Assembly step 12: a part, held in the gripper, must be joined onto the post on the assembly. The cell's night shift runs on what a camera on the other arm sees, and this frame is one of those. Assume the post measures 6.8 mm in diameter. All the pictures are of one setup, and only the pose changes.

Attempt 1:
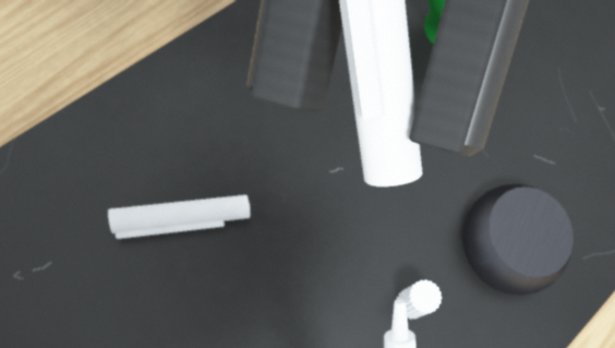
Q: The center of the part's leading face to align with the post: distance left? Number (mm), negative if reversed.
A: -1

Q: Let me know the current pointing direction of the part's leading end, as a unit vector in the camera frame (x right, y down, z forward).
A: [0.13, 0.92, 0.38]

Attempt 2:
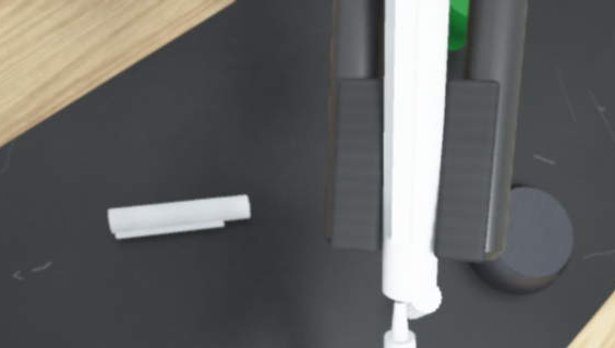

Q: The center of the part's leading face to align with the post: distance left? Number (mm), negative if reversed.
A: 2

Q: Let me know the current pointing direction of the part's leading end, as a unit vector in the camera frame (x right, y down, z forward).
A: [0.00, 0.94, 0.35]

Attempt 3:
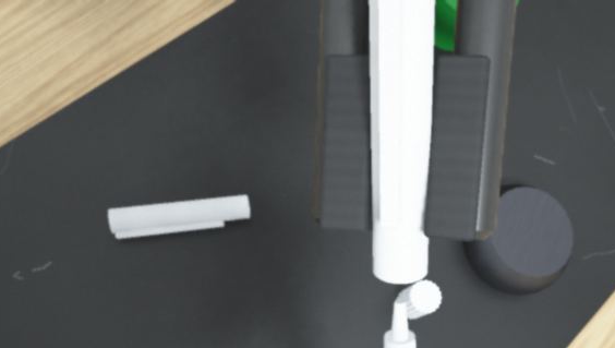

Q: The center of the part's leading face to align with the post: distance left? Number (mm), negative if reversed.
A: 0

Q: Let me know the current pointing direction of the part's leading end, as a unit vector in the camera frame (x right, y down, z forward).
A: [0.01, 0.91, 0.41]

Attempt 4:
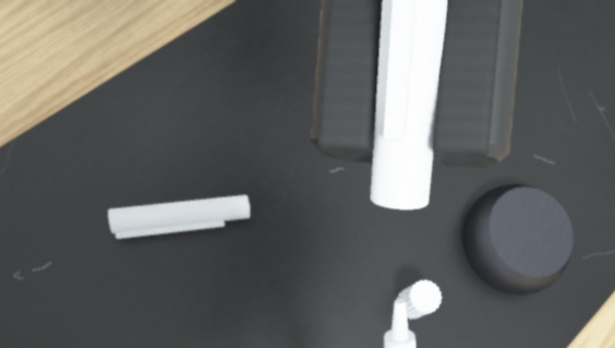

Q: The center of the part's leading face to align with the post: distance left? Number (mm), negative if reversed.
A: 0

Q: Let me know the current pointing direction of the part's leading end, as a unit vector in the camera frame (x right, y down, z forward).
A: [-0.06, 0.94, 0.34]

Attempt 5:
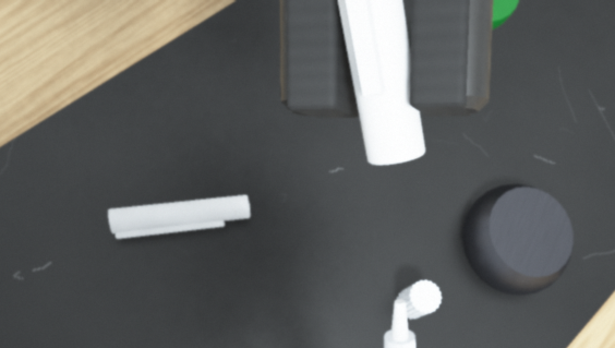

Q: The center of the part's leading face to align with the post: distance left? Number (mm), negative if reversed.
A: -1

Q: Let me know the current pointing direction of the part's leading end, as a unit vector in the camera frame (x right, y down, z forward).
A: [0.18, 0.92, 0.35]

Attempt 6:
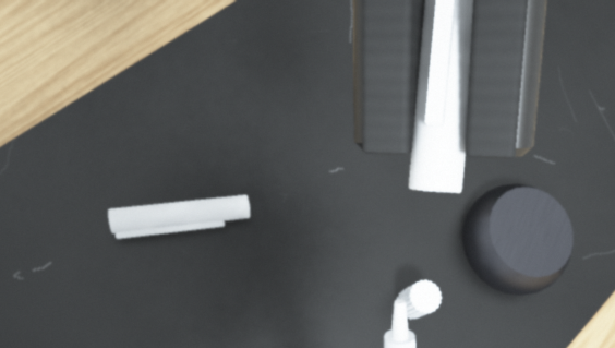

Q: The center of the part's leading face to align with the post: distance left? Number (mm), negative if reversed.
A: 6

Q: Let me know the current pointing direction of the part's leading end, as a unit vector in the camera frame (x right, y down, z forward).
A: [-0.08, 0.99, 0.12]

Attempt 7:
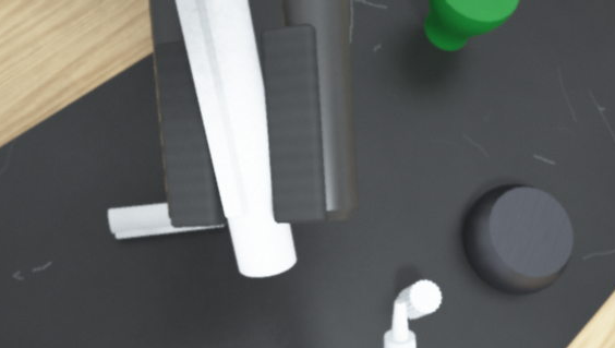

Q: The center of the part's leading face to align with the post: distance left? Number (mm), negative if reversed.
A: -24

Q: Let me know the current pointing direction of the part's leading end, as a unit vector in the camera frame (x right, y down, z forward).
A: [0.12, 0.92, 0.38]
